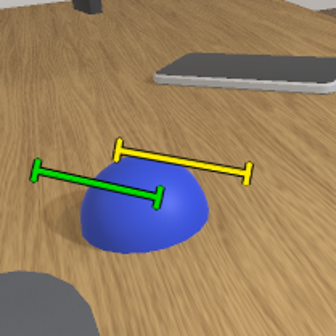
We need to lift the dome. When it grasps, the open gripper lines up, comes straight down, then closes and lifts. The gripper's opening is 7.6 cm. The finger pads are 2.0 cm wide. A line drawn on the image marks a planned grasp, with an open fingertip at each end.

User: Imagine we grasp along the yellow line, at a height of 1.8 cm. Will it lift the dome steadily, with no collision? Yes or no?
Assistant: No
